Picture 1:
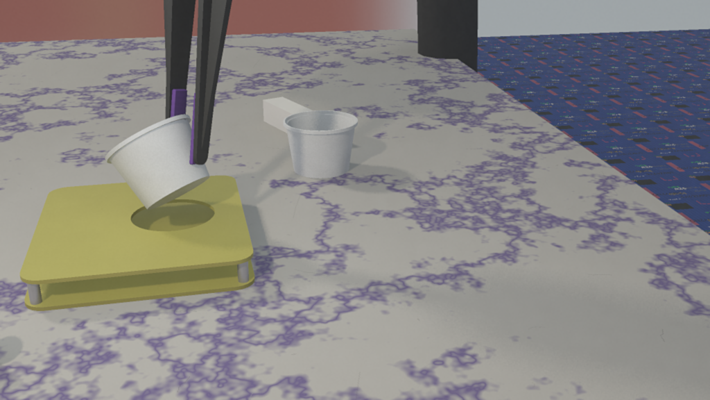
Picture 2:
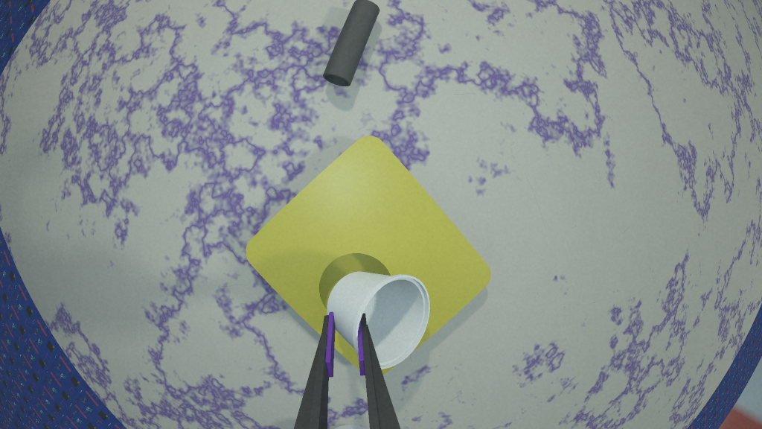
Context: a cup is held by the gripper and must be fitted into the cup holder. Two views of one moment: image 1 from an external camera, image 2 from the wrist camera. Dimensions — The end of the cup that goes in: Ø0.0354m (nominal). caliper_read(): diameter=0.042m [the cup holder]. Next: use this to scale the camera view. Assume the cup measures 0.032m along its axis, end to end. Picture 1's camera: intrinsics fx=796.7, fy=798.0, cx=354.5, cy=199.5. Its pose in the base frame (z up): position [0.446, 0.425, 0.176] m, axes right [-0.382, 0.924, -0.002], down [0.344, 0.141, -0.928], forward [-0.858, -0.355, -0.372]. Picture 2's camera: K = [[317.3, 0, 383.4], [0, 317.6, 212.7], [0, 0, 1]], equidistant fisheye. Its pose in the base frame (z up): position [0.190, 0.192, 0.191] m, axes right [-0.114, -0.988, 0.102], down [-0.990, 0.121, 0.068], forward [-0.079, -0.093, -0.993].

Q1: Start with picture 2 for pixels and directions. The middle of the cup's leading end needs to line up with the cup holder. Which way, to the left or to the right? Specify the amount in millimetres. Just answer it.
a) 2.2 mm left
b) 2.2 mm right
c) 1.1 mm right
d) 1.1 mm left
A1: c
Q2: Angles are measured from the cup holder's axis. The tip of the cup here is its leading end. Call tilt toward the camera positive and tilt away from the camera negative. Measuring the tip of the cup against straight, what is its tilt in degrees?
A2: +3.9°
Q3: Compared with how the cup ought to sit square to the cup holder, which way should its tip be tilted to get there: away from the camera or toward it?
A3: Away from the camera
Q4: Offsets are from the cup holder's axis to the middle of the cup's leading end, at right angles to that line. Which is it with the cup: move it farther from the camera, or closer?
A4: Move it closer to the camera, 4.5 mm.
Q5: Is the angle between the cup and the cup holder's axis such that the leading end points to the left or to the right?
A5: Left
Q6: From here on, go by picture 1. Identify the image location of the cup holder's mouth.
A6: (173, 214)
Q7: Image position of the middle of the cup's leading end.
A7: (178, 193)
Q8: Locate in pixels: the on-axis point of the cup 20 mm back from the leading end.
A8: (159, 158)
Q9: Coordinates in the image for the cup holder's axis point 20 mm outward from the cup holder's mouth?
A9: (169, 177)
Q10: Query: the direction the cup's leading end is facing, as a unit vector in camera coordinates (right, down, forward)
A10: [0.49, 0.87, 0.01]
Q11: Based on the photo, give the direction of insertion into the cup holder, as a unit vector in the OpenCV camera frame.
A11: [0.00, 0.93, 0.37]
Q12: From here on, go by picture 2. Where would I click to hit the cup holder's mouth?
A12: (356, 289)
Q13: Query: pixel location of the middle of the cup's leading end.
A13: (355, 303)
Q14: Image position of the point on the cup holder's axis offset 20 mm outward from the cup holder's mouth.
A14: (356, 301)
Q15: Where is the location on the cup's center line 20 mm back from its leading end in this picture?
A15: (379, 315)
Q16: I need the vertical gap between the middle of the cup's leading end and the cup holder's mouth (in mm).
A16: 10.4 mm
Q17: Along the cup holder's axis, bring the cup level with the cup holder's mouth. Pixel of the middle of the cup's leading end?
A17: (354, 297)
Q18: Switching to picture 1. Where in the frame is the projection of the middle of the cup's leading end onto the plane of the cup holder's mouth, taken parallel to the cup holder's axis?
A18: (180, 211)
